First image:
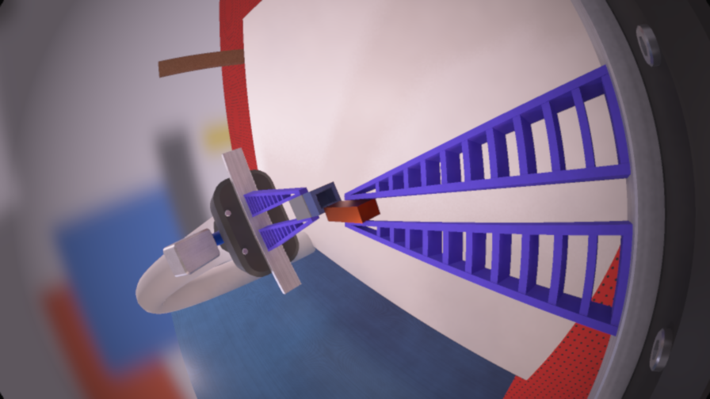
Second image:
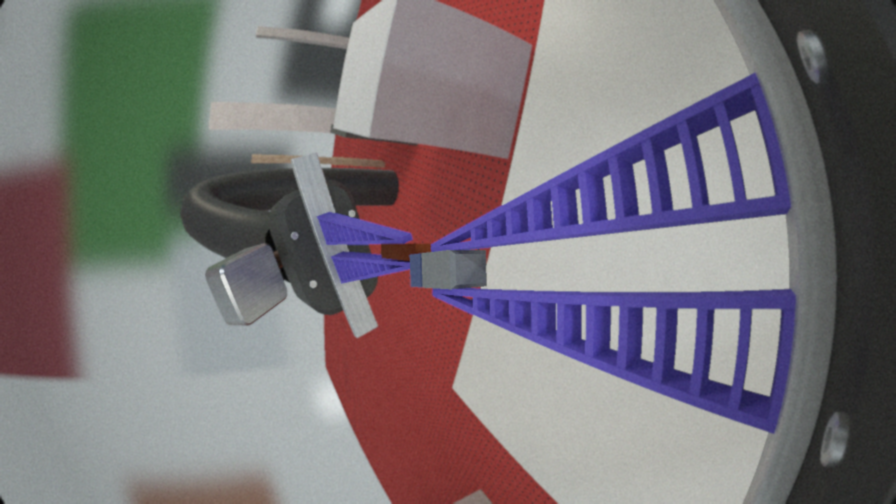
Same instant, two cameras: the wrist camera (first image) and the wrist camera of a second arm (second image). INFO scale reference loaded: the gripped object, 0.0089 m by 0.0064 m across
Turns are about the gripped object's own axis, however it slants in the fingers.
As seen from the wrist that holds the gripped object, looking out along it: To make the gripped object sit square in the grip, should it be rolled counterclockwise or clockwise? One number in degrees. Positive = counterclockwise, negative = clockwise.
-20
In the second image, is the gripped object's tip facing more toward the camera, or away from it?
toward
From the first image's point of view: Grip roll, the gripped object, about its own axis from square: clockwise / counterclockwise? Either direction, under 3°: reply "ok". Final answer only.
counterclockwise
